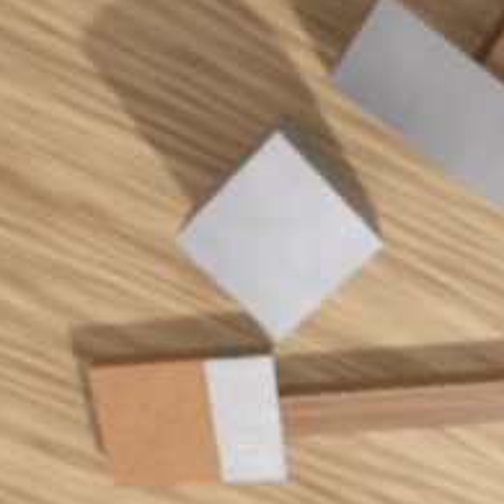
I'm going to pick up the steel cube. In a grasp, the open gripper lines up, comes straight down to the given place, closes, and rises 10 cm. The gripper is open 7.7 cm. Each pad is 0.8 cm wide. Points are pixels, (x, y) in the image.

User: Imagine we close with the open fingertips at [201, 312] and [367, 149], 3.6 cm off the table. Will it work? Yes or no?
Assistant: Yes
